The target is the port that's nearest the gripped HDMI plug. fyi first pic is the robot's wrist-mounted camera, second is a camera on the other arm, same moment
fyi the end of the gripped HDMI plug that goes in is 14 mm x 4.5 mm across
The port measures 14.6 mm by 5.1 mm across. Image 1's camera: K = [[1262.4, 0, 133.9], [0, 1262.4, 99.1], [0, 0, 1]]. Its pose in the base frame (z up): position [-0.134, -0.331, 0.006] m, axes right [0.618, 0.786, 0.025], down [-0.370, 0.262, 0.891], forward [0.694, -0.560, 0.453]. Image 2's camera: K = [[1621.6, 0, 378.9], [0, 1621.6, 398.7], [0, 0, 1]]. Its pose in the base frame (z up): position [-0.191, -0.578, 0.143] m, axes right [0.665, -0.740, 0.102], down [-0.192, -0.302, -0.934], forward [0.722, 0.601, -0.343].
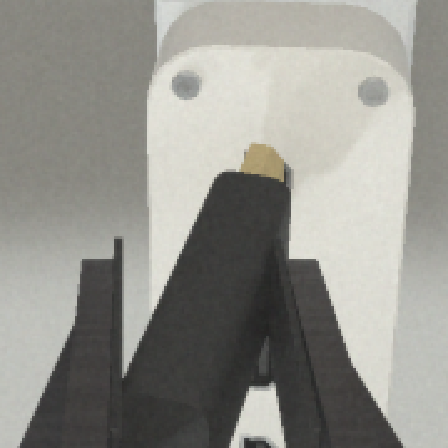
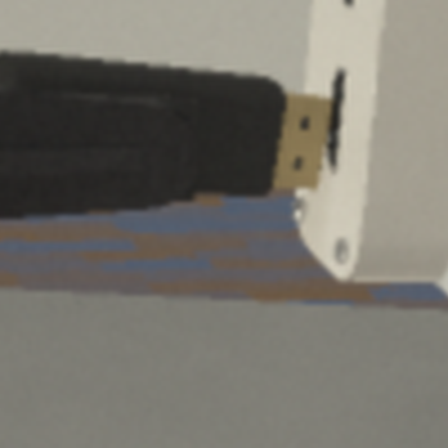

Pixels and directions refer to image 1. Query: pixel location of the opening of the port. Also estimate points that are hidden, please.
(267, 202)

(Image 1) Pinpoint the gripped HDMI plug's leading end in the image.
(266, 187)

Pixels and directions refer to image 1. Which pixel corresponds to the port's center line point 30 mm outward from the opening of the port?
(256, 337)

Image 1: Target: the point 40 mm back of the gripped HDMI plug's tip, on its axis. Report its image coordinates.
(186, 393)

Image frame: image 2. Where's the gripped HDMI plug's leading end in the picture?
(320, 141)

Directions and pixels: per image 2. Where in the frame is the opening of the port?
(335, 118)

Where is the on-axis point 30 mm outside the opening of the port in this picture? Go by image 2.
(140, 110)

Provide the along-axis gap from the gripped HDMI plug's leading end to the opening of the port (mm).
2.1 mm

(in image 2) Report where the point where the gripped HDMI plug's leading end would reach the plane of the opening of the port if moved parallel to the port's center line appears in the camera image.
(333, 142)

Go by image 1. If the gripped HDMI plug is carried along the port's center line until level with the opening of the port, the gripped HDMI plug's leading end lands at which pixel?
(267, 179)

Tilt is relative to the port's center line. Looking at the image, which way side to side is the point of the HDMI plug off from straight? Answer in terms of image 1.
Right

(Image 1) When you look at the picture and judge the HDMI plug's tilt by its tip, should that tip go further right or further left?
The tip should go further left.

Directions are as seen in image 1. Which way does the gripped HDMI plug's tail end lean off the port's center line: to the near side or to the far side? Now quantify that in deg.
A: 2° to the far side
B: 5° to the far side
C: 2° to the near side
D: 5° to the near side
B

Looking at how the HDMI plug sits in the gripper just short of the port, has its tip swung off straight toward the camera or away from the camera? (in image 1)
Its tip has swung 5° toward the camera.

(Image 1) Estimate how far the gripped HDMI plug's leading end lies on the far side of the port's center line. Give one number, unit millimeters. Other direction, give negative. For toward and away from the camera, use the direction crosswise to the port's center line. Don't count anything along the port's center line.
-3.6

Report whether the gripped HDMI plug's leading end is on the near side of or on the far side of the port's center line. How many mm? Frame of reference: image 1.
Near side, 3.6 mm

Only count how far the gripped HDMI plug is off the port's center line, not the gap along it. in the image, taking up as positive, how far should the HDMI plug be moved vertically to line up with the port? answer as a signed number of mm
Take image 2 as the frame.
+3.6 mm

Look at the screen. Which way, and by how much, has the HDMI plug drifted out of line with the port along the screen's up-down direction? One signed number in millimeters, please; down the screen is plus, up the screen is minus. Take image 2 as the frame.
+3.6 mm
